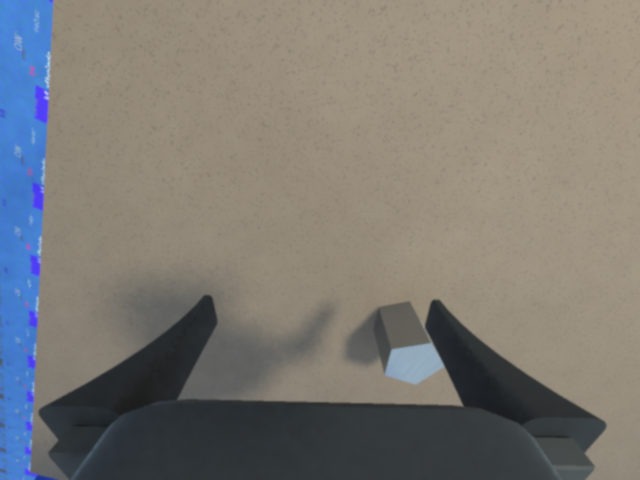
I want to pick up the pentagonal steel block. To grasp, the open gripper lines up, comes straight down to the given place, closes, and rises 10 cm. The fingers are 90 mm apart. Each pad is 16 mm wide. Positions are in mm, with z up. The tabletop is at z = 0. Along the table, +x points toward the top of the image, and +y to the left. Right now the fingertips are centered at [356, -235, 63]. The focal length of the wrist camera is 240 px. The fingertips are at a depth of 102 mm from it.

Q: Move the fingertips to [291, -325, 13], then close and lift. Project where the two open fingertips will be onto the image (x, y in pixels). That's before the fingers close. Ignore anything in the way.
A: [383, 333] and [509, 336]

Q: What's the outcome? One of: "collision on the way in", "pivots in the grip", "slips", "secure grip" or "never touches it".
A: collision on the way in
